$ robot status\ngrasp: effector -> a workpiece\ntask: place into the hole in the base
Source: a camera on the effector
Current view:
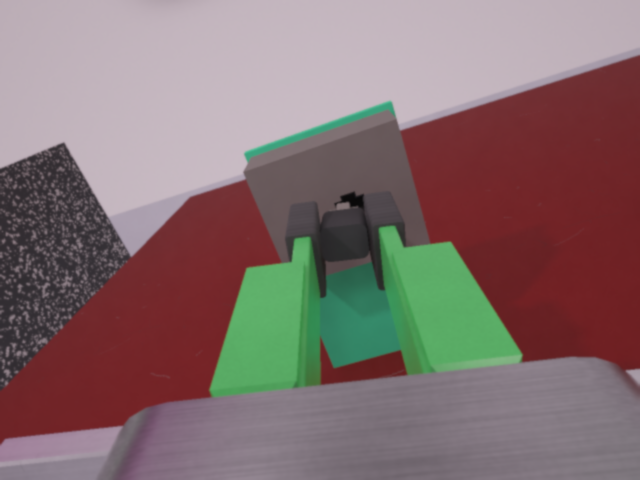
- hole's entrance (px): (351, 206)
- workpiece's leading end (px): (344, 216)
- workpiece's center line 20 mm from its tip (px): (344, 228)
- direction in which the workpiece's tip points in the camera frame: [0.05, -0.27, 0.96]
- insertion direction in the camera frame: [0.00, -0.42, 0.91]
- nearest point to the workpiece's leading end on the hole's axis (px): (353, 214)
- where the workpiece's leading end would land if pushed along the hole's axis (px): (343, 208)
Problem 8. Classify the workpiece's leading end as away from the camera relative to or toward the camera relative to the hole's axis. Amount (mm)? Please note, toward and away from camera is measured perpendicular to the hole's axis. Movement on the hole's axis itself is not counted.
away, 0.2 mm
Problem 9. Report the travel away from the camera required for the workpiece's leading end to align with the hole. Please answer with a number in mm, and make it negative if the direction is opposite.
-0.2
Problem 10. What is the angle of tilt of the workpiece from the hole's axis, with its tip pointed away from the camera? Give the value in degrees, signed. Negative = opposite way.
9
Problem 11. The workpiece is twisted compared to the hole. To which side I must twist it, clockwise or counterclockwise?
Counterclockwise
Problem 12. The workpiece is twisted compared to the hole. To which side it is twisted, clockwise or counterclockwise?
Clockwise
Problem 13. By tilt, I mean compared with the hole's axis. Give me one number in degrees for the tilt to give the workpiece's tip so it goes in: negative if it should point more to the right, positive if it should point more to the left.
+2°
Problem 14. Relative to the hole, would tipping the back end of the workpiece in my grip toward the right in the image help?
Yes
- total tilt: 9°
